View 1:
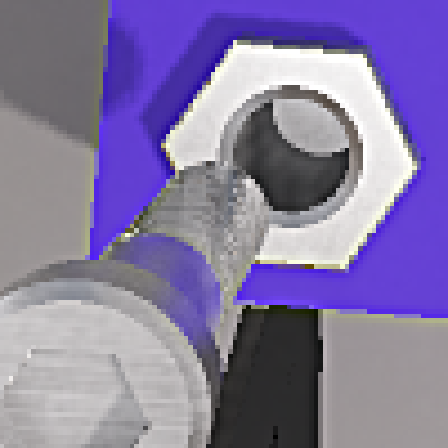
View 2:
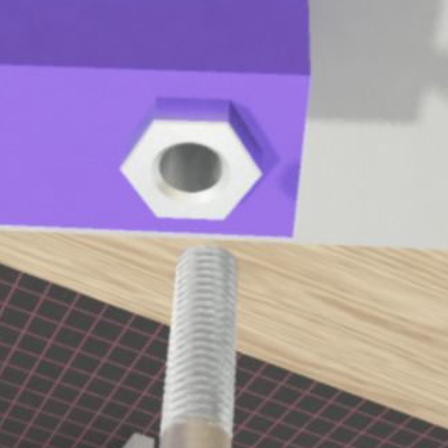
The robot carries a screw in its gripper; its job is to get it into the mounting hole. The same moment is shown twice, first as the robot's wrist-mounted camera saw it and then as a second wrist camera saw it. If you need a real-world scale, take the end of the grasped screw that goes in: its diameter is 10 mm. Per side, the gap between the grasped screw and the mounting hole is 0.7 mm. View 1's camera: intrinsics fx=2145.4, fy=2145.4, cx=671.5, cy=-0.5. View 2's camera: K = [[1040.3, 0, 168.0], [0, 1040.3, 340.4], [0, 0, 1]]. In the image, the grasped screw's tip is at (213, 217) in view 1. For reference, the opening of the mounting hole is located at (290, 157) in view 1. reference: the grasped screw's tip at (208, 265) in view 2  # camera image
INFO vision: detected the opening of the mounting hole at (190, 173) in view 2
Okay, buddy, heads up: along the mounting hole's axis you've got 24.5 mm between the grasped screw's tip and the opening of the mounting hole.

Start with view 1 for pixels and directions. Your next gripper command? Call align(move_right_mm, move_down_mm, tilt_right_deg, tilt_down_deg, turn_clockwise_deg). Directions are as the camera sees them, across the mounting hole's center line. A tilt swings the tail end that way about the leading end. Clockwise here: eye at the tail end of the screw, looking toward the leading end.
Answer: align(4.4, -1.6, 0, 0, 0)
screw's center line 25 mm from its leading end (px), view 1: (170, 276)
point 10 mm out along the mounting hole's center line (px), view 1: (281, 172)
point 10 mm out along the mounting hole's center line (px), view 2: (186, 211)
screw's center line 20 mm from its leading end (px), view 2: (201, 361)
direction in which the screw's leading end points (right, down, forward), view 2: [0.07, -0.75, 0.65]
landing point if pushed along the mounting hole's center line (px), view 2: (215, 165)
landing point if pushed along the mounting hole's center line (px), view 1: (244, 173)
